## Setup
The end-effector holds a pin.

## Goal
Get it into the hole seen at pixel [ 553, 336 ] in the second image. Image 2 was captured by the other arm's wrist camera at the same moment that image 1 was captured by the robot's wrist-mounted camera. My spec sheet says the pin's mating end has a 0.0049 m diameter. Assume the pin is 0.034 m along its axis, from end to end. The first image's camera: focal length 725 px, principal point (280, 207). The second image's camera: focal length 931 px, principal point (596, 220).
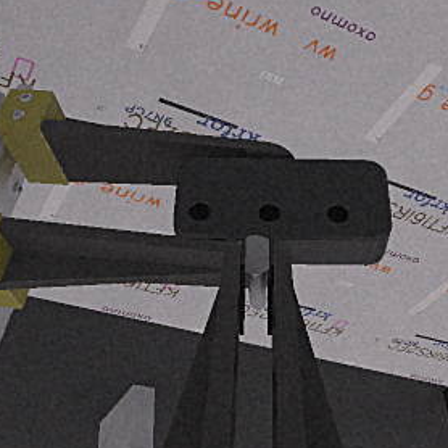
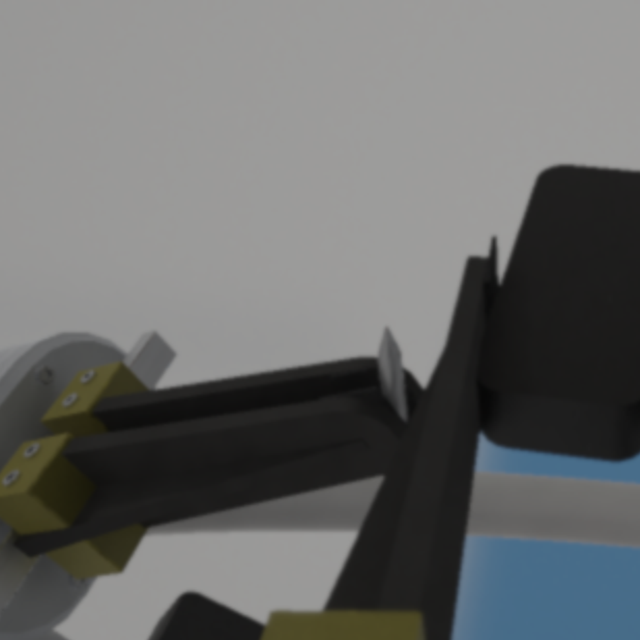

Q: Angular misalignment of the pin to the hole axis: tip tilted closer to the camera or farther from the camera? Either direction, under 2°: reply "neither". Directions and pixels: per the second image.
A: neither
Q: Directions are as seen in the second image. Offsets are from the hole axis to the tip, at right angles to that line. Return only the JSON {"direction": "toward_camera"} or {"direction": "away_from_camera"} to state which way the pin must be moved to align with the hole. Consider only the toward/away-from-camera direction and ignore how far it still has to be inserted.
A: {"direction": "toward_camera"}
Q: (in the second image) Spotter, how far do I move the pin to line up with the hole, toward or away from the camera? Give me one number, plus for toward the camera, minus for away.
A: +9 mm
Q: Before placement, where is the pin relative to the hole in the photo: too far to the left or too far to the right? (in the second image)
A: It's too far to the left.
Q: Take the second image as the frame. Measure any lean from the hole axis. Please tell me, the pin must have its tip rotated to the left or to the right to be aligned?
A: To the left.
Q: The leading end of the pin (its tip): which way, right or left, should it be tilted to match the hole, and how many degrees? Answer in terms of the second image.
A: Left, 3°
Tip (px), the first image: (259, 311)
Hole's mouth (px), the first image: (269, 211)
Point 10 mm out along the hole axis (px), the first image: (269, 193)
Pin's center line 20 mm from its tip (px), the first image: (256, 280)
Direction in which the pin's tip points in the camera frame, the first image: [0.00, 0.53, 0.85]
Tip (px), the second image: (386, 327)
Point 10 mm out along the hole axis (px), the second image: (554, 370)
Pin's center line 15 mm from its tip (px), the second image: (392, 378)
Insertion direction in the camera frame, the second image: [0.01, -0.79, -0.62]
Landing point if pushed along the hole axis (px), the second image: (386, 327)
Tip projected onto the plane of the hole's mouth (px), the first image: (259, 311)
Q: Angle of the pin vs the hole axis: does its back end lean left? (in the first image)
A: Yes
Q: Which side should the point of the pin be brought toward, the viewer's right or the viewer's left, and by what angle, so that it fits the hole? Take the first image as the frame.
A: The viewer's left, 2°
